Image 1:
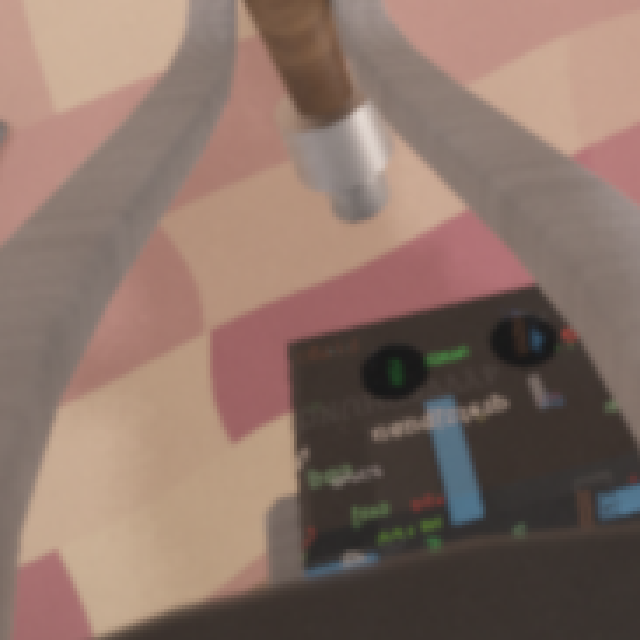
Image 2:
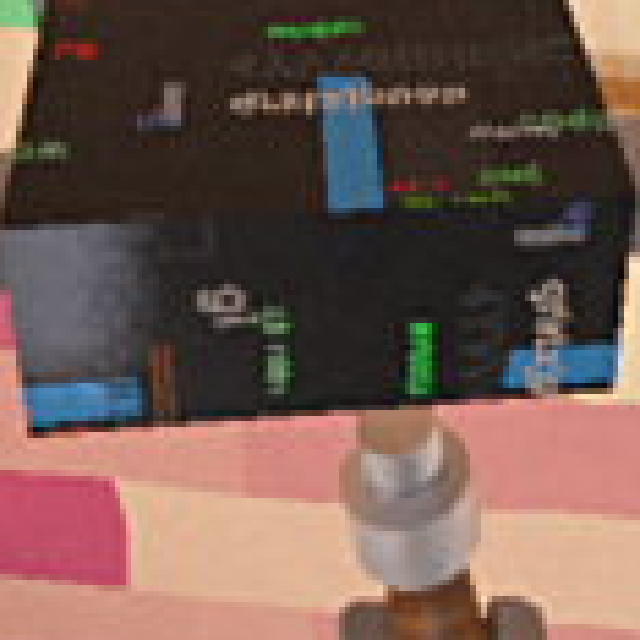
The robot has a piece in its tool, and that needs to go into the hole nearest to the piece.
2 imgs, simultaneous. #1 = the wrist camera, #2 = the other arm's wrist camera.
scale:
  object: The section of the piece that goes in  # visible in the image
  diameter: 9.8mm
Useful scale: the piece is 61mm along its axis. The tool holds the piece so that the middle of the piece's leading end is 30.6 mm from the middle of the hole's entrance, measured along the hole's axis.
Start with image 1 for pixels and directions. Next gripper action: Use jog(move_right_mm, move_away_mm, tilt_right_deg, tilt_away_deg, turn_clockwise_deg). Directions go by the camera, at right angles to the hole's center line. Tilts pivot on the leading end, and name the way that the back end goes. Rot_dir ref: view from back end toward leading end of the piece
jog(0.5, -1.8, 9, 0, 0)
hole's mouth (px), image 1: (394, 370)
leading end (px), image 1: (362, 201)
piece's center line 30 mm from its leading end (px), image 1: (300, 35)
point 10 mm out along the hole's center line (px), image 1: (385, 318)
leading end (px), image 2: (394, 424)
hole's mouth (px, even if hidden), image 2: (394, 228)
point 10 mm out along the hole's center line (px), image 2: (393, 301)
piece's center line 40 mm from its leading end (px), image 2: (439, 637)
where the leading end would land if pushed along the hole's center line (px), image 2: (397, 216)
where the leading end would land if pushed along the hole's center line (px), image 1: (389, 362)
